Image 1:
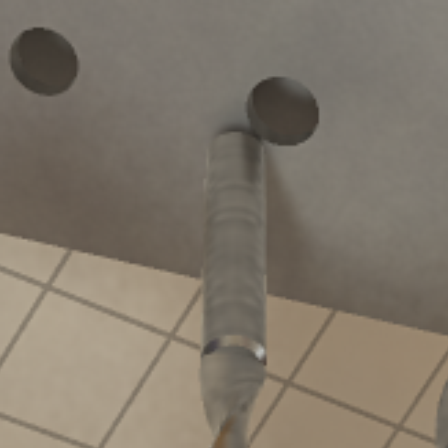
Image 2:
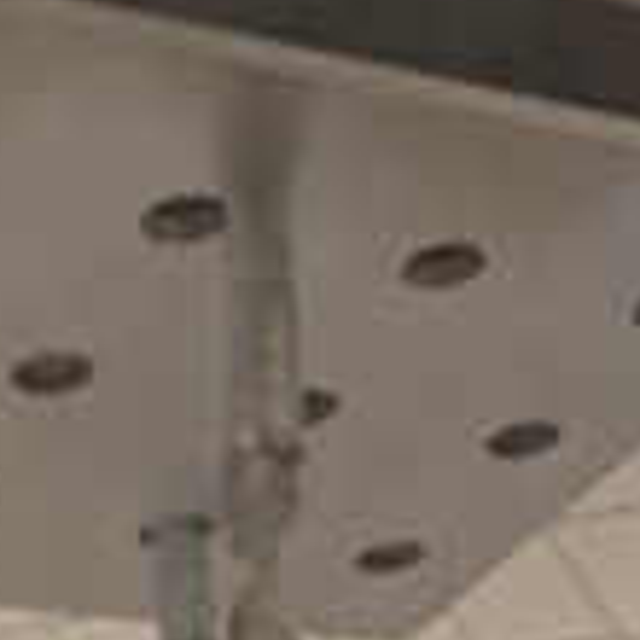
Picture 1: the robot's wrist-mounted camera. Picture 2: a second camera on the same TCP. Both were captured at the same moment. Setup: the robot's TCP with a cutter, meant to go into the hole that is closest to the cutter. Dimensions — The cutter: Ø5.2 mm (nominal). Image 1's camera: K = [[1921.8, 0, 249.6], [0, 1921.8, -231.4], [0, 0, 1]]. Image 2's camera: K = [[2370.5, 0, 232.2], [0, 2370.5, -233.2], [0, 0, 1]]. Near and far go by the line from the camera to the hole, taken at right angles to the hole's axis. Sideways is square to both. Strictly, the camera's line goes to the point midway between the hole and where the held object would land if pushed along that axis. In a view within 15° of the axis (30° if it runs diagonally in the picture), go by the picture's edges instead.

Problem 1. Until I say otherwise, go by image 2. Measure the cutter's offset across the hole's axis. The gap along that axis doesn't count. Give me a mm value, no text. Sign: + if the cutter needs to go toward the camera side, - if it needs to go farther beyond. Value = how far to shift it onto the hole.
-1.6
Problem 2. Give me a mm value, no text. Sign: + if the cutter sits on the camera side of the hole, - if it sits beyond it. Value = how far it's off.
1.6
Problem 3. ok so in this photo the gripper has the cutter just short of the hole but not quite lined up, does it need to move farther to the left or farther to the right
farther to the left
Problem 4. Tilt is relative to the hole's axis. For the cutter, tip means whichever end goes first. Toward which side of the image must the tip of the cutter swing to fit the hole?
Left
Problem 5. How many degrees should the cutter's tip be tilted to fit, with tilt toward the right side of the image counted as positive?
-6°
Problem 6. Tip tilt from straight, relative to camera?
19° away from the camera.
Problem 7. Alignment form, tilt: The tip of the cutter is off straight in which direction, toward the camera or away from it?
The tip is off straight by 19° away from the camera.
